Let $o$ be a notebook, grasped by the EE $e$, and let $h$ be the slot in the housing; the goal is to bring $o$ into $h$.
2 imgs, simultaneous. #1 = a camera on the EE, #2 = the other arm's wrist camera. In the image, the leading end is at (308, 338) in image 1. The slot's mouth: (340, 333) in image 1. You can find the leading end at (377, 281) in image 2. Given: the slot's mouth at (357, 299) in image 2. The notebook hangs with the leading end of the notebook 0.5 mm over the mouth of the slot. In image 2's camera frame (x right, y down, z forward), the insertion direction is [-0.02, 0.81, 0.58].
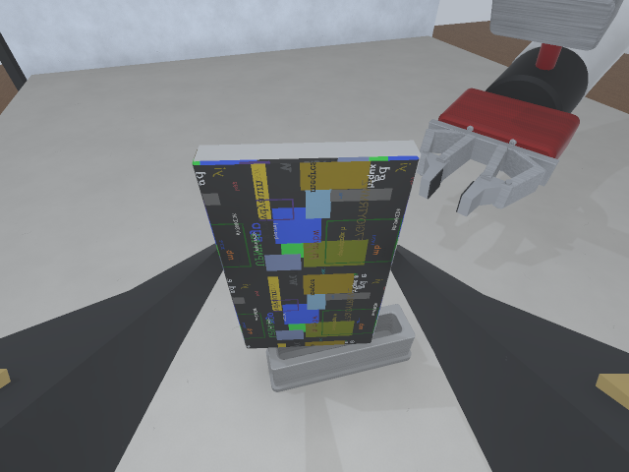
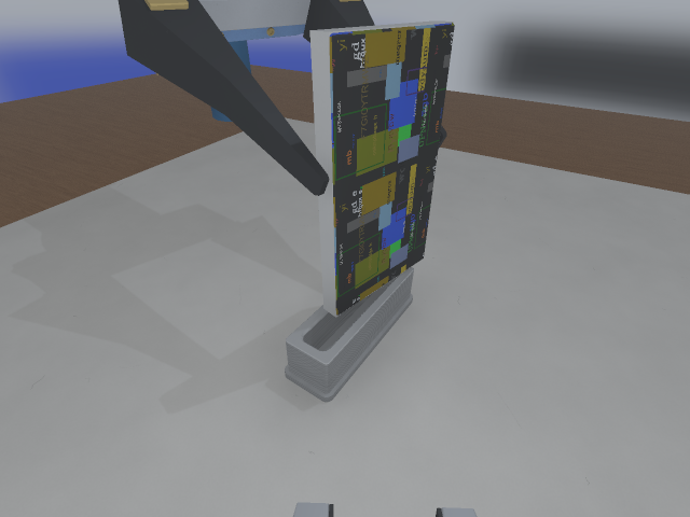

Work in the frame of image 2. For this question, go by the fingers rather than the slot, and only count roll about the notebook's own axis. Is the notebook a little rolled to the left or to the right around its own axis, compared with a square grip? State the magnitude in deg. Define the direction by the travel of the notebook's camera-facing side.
3° right

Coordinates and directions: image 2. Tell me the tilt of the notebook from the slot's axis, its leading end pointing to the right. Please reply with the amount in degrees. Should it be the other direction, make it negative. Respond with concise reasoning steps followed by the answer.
Leading end at (377, 281)
50 mm back along its center line: (381, 204)
If it were straight, that would be at (384, 205)
The difference has a component of 2.7 px to the left
At about 1.96 px/mm, that's 2.7 / 1.96 = 1.4 mm
Its top leans asin(1.4 / 50) = 2° that way, so its leading end points to the right
So: 2

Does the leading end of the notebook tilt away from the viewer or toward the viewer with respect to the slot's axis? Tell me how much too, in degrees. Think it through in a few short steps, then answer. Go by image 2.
If it were straight, the notebook would be seen about 51° from end-on
It's seen about 52° from end-on
Its top leans 52 - 51 = 1° away from the viewer, so its leading end points toward the viewer
So: 1° toward

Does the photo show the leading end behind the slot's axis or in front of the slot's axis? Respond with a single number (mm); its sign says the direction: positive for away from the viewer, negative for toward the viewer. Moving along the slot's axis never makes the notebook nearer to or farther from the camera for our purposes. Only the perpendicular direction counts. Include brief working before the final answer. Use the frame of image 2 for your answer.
Image 2: leading end at (377, 281), slot at (357, 299)
Image 1: leading end at (308, 338), slot at (340, 333)
Let g be the gap along the axis, d the offset away from image 2's camera, and s the offset to the right in image 2
s ≈ 10.9 mm
In image 2 it looks 11.3 mm out along the axis: 0.75 g + 0.67 d - 0.02 s = 11.3
In image 1 it looks -5.2 mm out along the axis: 0.53 g - 0.67 d + 0.53 s = -5.2
Solving: g = 0.4 mm, d = 16.7 mm
So: 16.7

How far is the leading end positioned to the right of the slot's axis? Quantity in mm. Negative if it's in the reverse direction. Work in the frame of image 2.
10.9

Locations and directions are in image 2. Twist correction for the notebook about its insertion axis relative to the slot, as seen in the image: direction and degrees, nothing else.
counterclockwise 11°

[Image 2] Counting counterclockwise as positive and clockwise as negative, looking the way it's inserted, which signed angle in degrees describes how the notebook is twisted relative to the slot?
-11°
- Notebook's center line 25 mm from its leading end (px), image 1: (308, 316)
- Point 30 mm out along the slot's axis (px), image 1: (343, 305)
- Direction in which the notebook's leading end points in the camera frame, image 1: [0.00, 0.69, 0.72]
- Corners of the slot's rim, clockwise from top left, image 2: (300, 337), (381, 260), (403, 269), (324, 351)
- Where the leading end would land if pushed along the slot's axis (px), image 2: (377, 282)
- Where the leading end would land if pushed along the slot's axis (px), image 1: (308, 338)

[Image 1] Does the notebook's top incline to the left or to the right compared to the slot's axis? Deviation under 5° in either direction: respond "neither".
neither
